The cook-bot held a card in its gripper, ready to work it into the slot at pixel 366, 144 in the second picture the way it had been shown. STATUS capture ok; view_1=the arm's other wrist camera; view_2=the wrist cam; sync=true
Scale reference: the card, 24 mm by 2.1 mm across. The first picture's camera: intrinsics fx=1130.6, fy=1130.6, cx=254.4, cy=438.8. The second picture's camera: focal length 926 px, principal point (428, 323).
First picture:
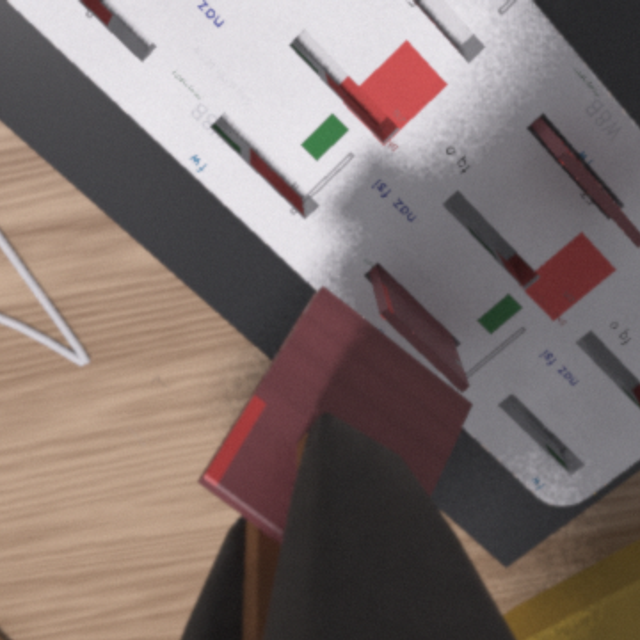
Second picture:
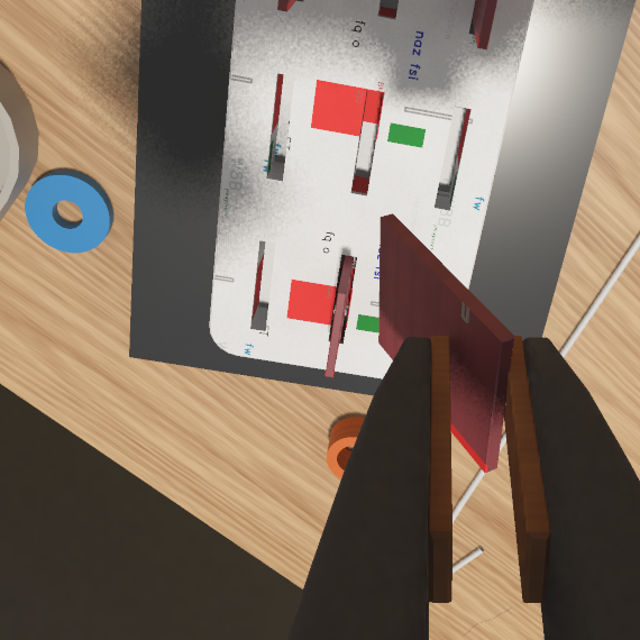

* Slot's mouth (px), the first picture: (345, 88)
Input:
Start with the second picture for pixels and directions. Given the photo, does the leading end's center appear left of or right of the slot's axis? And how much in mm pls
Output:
7 mm right
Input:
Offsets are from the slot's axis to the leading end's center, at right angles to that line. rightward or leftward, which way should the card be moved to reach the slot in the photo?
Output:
leftward
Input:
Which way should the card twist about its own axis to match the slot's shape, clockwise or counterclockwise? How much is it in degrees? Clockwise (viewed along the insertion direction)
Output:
11 deg clockwise
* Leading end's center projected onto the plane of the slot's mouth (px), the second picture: (402, 120)
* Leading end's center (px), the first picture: (394, 348)
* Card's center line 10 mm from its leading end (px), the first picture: (364, 404)
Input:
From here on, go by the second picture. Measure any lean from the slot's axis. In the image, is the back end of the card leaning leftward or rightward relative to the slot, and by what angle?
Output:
Rightward, 32°
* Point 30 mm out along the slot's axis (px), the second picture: (357, 187)
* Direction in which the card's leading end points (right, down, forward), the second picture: [-0.50, -0.56, 0.66]
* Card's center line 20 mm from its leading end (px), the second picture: (452, 356)
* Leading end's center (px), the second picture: (384, 280)
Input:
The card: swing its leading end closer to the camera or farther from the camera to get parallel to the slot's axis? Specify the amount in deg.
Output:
6 deg farther
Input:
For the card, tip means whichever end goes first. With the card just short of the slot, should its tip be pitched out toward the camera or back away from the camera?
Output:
Back away from the camera
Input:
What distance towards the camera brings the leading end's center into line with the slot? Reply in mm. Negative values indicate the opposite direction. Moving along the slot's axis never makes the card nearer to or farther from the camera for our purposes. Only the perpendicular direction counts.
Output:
-7
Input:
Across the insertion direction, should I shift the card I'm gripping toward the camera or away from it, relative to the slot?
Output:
I should shift it away from the camera.
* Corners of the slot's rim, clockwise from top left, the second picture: (366, 89), (383, 92), (367, 196), (350, 193)
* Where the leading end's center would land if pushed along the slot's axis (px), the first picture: (343, 144)
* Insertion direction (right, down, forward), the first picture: [-0.01, -0.51, 0.86]
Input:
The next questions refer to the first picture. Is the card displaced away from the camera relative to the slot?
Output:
Yes
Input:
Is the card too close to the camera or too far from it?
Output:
Too far
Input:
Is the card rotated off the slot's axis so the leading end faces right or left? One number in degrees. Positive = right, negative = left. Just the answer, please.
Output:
+31
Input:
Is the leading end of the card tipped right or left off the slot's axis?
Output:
Right
